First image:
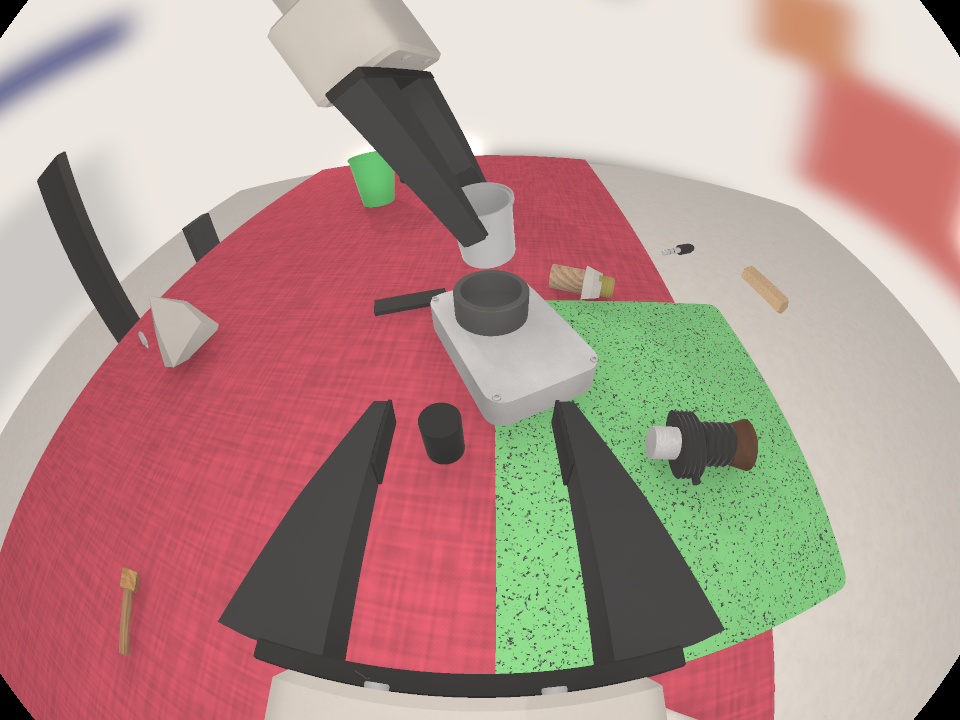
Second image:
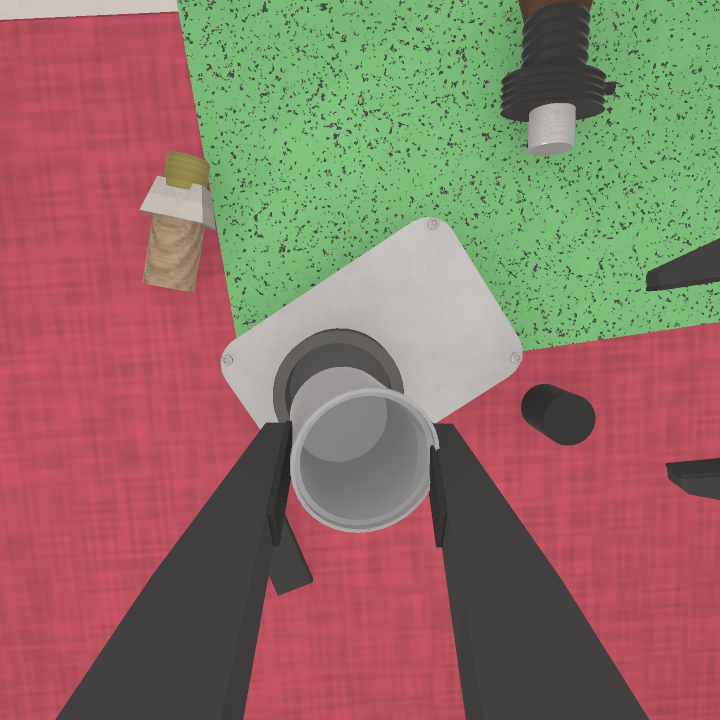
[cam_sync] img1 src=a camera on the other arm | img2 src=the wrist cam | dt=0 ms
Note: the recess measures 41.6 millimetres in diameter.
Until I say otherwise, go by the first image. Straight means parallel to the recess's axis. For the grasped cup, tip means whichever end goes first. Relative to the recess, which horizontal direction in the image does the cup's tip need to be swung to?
Left
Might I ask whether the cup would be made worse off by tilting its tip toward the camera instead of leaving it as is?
No
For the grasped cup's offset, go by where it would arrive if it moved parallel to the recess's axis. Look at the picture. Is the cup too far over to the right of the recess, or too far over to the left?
left
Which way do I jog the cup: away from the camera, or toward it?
away
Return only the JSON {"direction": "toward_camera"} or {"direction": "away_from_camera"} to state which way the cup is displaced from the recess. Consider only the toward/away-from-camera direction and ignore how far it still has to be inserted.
{"direction": "toward_camera"}
